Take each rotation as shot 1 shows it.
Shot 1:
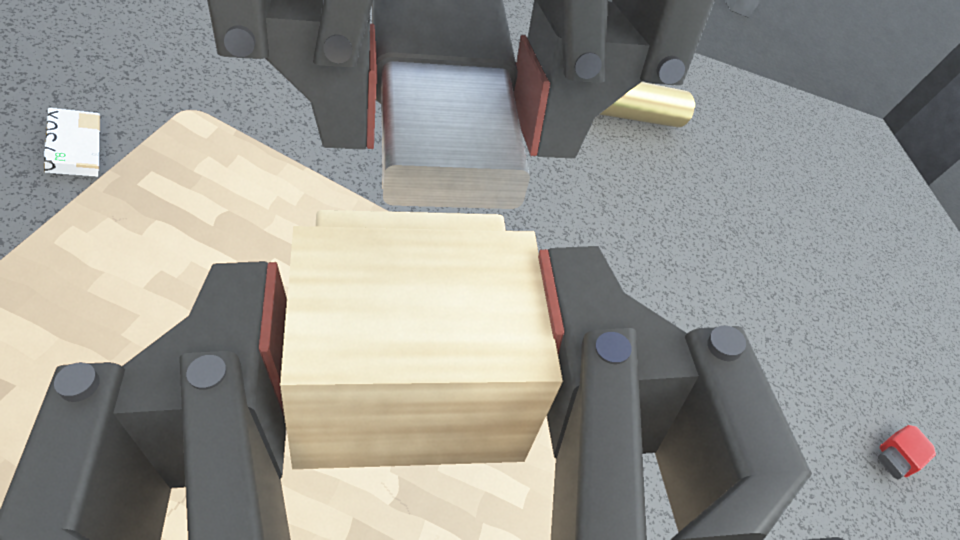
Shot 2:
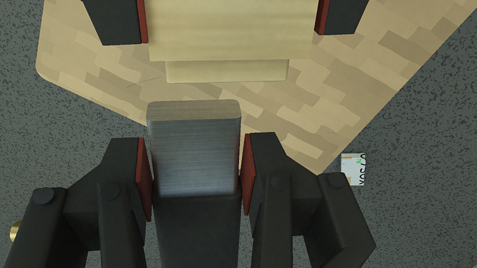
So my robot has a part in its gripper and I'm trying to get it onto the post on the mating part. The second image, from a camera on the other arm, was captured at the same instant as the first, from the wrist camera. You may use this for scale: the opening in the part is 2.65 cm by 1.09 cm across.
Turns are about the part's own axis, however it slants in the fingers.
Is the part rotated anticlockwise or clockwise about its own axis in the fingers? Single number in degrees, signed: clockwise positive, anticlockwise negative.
6
